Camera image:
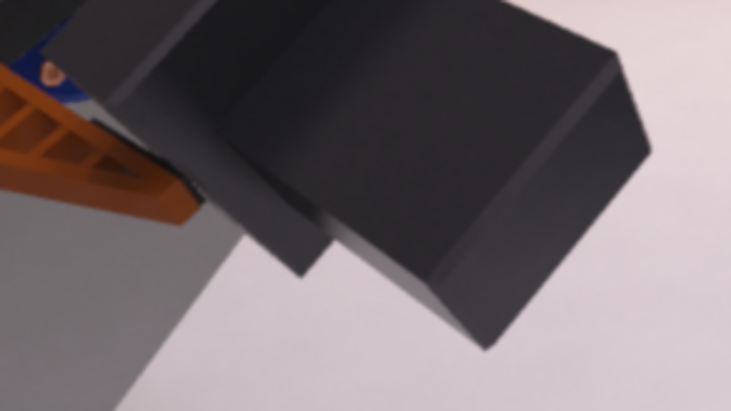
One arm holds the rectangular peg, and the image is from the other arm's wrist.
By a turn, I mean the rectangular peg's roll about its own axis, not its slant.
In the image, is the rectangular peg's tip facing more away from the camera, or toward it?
toward
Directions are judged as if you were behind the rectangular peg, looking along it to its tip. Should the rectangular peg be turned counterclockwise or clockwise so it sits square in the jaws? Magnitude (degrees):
counterclockwise, 10°
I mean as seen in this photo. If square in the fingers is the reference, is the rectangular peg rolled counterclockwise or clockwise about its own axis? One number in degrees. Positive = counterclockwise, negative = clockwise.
+10
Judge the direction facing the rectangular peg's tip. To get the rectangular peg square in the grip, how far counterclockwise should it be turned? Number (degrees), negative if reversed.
-10
